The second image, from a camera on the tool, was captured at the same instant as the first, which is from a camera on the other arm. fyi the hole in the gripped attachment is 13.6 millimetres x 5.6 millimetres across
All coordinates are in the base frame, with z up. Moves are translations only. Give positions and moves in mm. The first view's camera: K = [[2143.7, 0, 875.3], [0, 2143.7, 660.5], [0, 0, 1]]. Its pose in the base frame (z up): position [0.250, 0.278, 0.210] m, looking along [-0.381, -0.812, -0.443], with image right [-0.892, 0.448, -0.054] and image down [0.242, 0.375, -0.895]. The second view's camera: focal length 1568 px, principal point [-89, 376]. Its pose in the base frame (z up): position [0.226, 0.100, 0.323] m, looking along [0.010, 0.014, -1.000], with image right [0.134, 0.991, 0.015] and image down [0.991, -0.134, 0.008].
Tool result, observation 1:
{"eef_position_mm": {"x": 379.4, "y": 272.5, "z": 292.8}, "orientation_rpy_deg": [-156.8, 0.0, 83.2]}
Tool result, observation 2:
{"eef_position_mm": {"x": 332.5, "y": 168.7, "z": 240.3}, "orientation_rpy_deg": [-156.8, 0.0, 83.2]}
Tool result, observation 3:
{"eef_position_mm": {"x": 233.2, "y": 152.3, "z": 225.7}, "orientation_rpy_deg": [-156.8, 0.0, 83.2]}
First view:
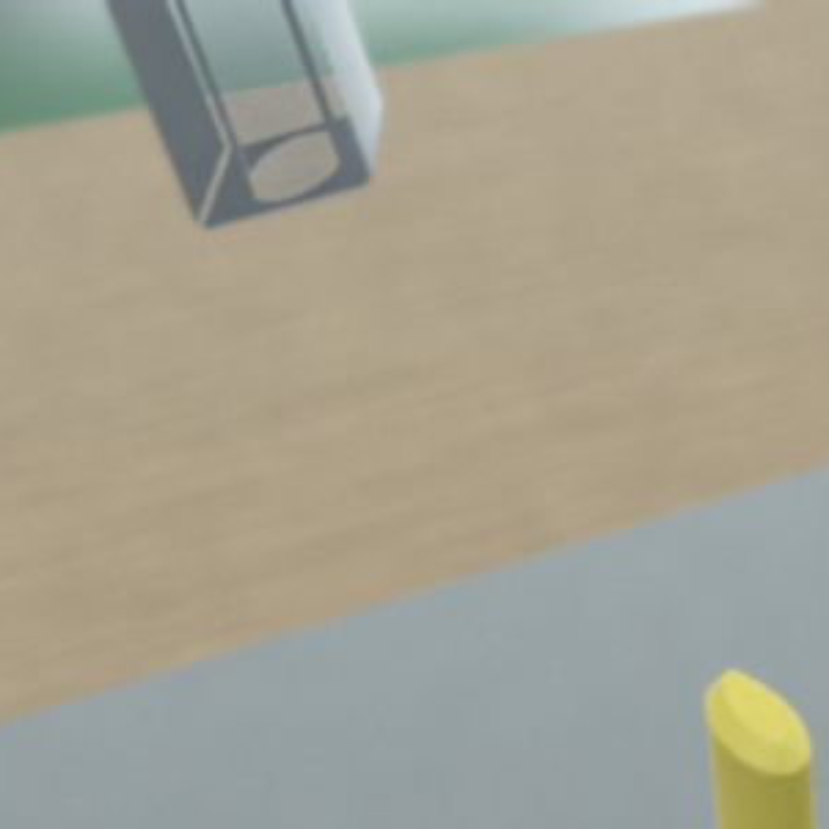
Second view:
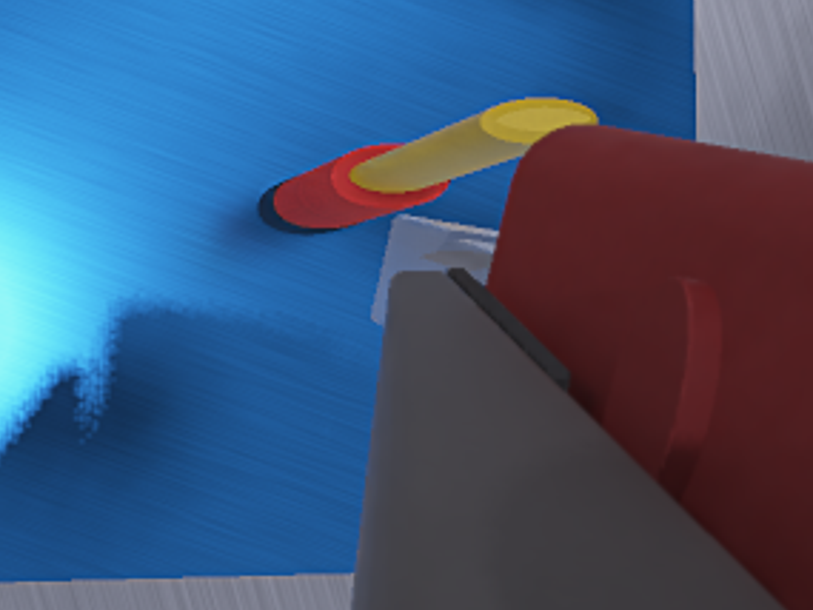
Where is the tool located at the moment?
{"x": 233.2, "y": 152.3, "z": 225.7}
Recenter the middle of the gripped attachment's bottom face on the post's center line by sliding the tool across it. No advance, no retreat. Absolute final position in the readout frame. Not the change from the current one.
{"x": 216.4, "y": 173.4, "z": 225.7}
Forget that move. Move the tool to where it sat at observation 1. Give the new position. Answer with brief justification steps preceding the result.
Now at {"x": 233.2, "y": 152.3, "z": 225.7}
Move by {"x": 146.2, "y": 120.2, "z": 67.1}
x: 233.2 + 146.2 = 379.4
y: 152.3 + 120.2 = 272.5
z: 225.7 + 67.1 = 292.8
Answer: {"x": 379.4, "y": 272.5, "z": 292.8}
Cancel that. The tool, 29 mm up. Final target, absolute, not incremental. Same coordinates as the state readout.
{"x": 233.2, "y": 152.3, "z": 254.7}
